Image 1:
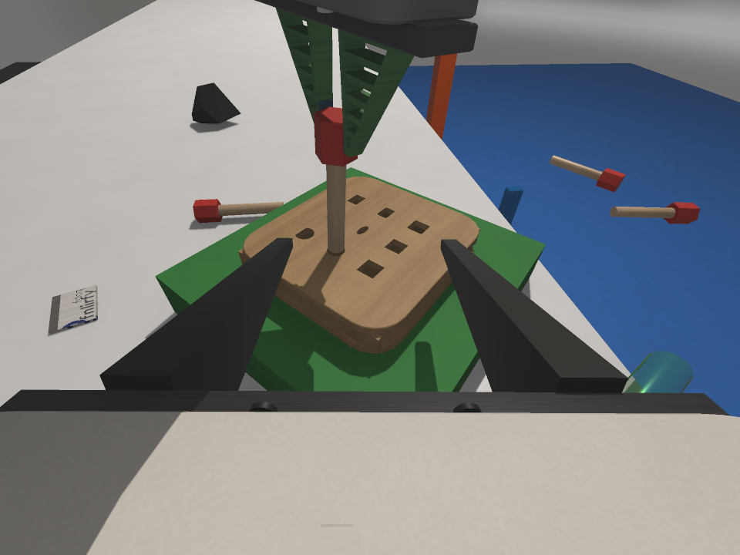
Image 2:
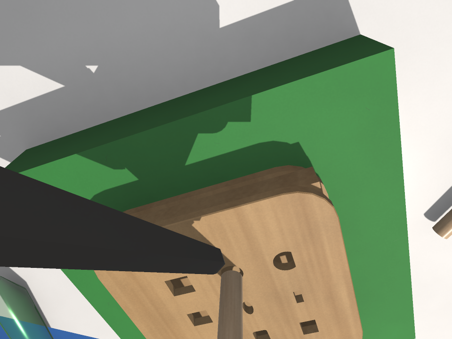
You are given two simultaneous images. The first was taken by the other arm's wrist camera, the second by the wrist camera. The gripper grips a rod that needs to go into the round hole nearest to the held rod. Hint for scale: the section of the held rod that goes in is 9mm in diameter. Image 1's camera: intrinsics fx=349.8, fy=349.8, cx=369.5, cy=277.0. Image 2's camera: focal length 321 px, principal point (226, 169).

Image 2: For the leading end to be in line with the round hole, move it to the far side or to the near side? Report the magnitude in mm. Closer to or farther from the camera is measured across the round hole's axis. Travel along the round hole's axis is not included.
Near side, 0.2 mm

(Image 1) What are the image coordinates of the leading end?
(336, 247)

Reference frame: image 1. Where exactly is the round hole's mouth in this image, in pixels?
(335, 250)

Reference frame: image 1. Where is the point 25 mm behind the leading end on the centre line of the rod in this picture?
(336, 208)

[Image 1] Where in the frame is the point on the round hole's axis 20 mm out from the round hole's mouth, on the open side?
(334, 219)

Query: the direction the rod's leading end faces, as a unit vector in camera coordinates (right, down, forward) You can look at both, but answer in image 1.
[-0.07, 0.70, 0.71]

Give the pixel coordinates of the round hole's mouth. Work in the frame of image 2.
(231, 274)

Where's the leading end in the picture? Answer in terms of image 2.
(231, 277)

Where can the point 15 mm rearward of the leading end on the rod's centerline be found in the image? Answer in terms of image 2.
(230, 309)

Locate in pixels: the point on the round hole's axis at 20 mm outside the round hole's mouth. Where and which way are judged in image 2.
(232, 316)

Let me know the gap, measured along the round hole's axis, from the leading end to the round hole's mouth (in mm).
1.7 mm

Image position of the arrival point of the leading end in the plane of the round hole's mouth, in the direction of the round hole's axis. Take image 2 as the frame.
(231, 274)

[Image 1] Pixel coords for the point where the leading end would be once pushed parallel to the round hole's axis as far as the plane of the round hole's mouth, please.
(336, 250)
